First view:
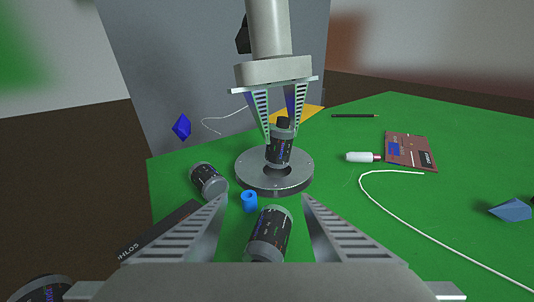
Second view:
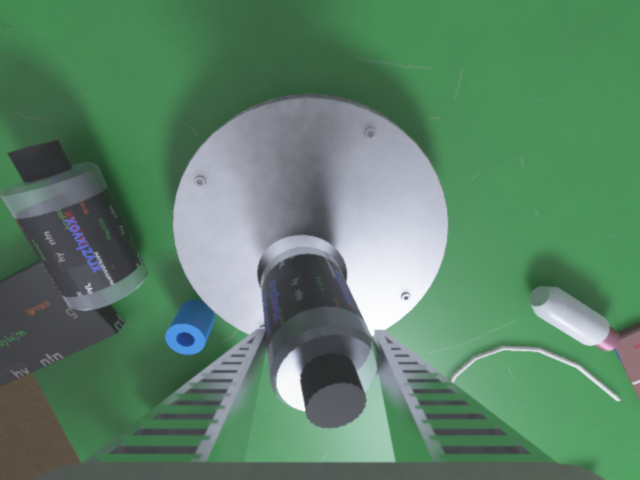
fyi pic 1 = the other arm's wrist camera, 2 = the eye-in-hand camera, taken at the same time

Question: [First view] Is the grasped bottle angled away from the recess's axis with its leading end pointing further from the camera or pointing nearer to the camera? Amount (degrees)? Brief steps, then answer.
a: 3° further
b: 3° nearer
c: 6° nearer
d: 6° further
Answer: If it were straight, the grasped bottle would be seen about 55° from end-on
It's seen about 61° from end-on
Its back end leans 61 - 55 = 6° further from the camera, so its leading end points nearer to the camera
Answer: c

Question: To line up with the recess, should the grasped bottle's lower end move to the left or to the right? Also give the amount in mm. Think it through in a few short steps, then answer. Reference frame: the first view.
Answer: Leading end at [276, 163], recess at [277, 168]
Gap along the axis ≈ 8.6 mm
Pushed straight in, it lands at [276, 167]
Its miss has a component of 1.0 px to the left
Scale that way ≈ 0.67 px/mm
Offset = 1.0 / 0.67 = 1.5 mm
Answer: right, 1.5 mm

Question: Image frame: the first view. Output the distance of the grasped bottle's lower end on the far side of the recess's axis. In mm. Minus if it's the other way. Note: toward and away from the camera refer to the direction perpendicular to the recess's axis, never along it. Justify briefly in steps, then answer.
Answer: The first view: leading end at [276, 163], recess at [277, 168]
The second view: leading end at [301, 280], recess at [302, 276]
Let g be the gap along the axis, d the offset away from the first view's camera, and s the offset to the right in the first view
s ≈ -1.4 mm
In the first view it looks 8.3 mm out along the axis: 0.81 g + 0.59 d = 8.3
In the second view it looks 2.1 mm out along the axis: 0.52 g - 0.78 d + 0.34 s = 2.1
Solving: g = 8.5 mm, d = 2.4 mm
Answer: +2.4

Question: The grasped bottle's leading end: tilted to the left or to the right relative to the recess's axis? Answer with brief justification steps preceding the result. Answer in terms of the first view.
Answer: Leading end at [276, 163]
50 mm back along its center line: [281, 131]
If it were straight, that would be at [275, 132]
The difference has a component of 6.1 px to the right
At about 0.74 px/mm, that's 6.1 / 0.74 = 8.2 mm
Its back end leans asin(8.2 / 50) = 9° that way, so its leading end points to the left
Answer: left

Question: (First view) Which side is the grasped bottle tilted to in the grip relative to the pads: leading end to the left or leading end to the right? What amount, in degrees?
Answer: left, 11°
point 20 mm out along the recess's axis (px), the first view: [276, 157]
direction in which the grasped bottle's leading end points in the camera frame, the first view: [-0.13, 0.90, 0.41]
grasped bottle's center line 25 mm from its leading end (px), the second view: [310, 313]
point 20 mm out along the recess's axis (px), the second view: [300, 300]
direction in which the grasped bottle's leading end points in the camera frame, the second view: [-0.19, -0.42, 0.89]
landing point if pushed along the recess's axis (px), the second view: [301, 271]

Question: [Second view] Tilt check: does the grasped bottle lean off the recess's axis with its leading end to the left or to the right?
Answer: left

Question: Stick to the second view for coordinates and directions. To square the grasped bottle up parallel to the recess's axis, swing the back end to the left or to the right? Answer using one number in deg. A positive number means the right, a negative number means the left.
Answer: -11
